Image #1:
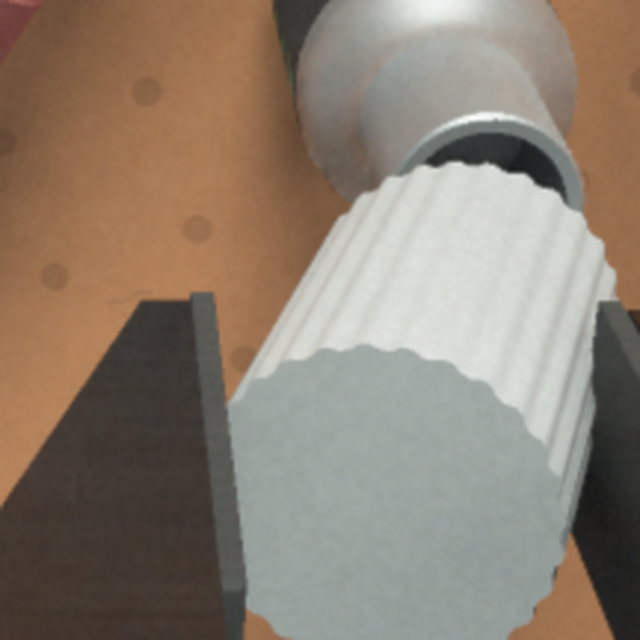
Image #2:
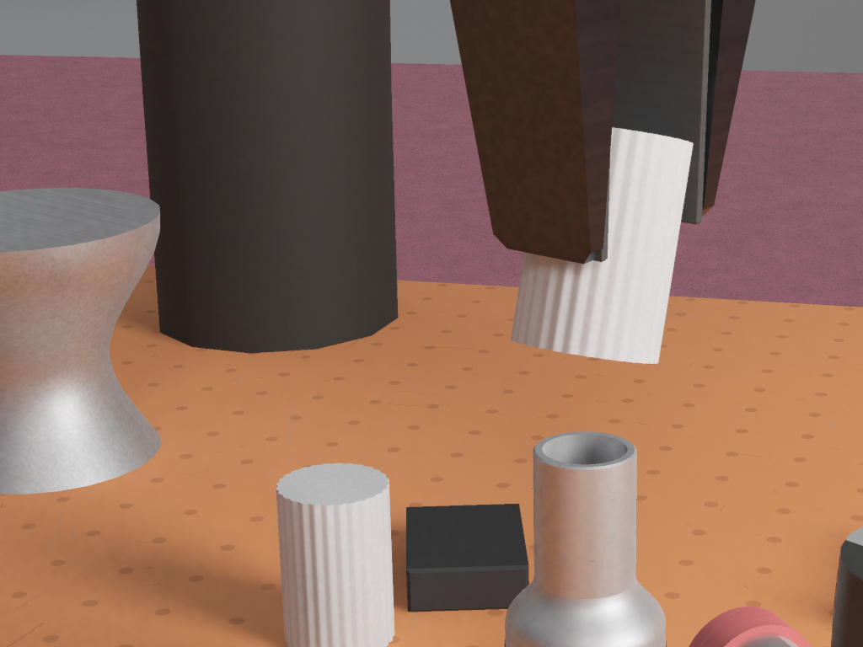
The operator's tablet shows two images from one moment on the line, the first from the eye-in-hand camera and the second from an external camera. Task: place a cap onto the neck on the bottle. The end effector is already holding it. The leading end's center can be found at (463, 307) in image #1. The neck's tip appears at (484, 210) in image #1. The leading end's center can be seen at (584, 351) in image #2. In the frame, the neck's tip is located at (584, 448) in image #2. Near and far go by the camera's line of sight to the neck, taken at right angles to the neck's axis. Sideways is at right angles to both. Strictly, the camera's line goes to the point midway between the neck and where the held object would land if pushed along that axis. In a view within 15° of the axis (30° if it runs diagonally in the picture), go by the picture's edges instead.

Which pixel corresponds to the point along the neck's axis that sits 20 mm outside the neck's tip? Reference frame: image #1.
(535, 331)

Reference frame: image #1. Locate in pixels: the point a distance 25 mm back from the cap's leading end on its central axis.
(389, 486)

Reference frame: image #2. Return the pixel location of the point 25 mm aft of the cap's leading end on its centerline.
(614, 157)

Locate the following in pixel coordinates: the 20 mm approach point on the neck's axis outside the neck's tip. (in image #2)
(584, 299)

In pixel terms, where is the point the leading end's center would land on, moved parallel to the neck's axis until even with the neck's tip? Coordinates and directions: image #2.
(584, 439)

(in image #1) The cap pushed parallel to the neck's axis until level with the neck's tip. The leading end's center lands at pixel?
(438, 237)

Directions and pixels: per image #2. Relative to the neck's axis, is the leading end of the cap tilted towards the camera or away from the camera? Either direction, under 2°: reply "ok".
towards

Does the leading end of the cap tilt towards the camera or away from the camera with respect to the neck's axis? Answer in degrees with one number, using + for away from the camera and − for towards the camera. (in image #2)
-14.2

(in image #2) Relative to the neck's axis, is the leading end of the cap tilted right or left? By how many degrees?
left, 9.0°

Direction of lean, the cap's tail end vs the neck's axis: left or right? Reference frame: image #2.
right

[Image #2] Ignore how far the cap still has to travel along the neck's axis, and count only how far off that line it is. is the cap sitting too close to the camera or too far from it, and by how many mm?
too far from the camera, 4 mm

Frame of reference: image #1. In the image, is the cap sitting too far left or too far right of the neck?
Left

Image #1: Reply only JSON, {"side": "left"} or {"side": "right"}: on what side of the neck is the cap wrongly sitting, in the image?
{"side": "left"}
